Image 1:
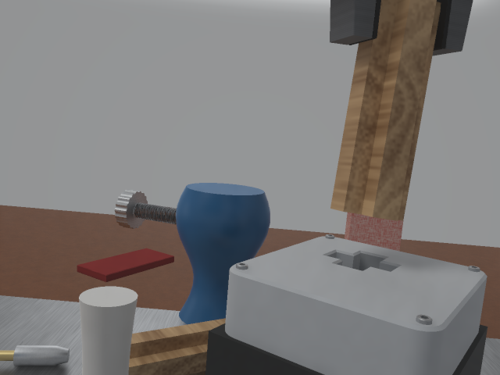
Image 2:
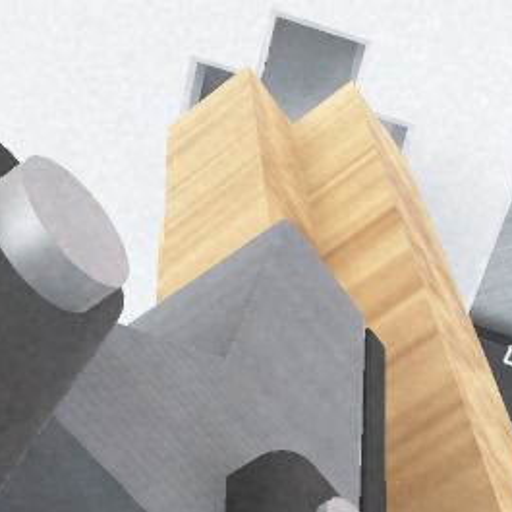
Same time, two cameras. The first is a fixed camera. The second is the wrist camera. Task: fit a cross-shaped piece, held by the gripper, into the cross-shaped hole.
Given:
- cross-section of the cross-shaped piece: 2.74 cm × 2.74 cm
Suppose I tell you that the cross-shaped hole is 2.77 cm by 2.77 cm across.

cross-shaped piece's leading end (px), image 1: (366, 214)
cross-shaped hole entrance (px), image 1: (361, 259)
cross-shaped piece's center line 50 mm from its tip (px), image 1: (387, 92)
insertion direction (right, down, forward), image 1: [-0.08, 0.99, 0.14]
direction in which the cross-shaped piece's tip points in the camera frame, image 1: [-0.16, 0.99, 0.03]
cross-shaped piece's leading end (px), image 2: (283, 192)
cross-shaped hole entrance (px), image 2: (292, 140)
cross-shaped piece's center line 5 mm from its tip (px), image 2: (285, 210)
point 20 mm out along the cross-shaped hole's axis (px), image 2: (282, 196)
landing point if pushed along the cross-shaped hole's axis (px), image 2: (292, 140)
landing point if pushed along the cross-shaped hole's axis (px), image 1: (361, 259)

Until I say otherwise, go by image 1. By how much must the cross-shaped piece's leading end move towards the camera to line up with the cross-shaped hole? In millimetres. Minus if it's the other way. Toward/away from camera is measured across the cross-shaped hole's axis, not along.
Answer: 0.0

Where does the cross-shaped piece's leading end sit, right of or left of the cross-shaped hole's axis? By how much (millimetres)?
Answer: left, 0.1 mm

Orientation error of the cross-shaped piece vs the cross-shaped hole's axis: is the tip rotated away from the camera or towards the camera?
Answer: towards

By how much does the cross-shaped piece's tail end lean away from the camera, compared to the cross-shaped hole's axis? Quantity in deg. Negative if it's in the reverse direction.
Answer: 7.3

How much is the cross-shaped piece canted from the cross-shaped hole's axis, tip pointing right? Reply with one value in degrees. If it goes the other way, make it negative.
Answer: -3.1

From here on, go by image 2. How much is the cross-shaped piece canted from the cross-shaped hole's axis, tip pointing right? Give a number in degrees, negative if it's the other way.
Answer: -7.9

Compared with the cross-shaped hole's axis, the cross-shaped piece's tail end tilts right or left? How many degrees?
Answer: right, 7.9 degrees

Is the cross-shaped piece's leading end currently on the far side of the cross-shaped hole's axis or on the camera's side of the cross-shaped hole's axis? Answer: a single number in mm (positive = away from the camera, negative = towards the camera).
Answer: -0.1
